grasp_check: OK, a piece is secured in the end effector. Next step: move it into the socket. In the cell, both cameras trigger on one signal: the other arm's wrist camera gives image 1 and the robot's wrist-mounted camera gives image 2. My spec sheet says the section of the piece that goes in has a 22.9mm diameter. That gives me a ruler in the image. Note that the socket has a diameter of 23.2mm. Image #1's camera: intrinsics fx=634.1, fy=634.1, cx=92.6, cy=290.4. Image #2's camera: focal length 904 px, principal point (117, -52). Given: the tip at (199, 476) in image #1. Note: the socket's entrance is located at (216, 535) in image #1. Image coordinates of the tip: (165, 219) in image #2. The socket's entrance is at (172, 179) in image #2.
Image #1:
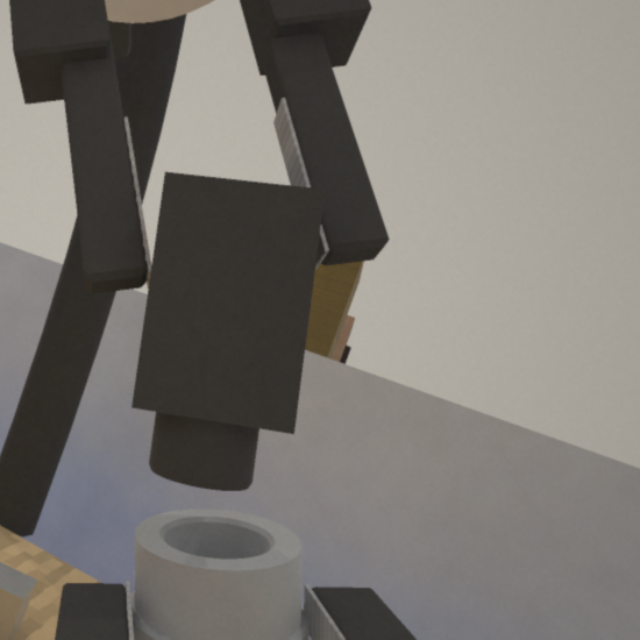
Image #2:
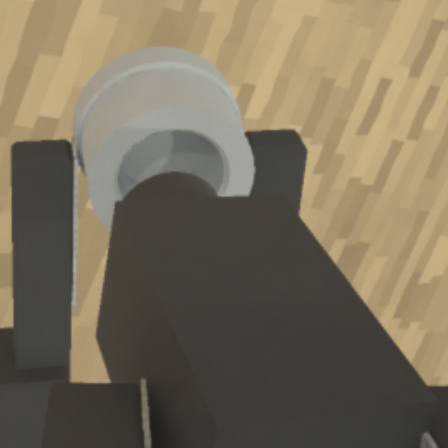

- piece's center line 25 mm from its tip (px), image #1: (214, 365)
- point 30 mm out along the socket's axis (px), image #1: (216, 400)
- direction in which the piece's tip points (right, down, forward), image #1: [-0.14, 0.99, -0.06]
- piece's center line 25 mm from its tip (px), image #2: (209, 304)
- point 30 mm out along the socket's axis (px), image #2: (202, 278)
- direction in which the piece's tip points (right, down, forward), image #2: [-0.26, -0.32, 0.91]
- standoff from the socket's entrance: 13.0 mm
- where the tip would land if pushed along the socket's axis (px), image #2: (154, 180)
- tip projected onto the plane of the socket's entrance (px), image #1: (198, 535)
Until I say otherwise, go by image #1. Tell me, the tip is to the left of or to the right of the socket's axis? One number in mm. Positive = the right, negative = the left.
-3.8
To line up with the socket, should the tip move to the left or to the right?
right
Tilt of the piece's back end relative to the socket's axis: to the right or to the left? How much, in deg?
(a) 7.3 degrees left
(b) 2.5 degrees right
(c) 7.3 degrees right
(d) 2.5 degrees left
c
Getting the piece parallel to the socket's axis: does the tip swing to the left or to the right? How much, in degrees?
7.3 degrees right
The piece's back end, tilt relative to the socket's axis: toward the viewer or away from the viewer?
away
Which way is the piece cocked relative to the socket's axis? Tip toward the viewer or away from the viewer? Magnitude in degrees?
3.9 degrees toward
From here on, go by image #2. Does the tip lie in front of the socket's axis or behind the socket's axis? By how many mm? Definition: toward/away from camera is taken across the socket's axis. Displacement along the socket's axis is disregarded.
1.1 mm in front
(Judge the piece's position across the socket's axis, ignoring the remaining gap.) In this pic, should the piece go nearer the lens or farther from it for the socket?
Farther
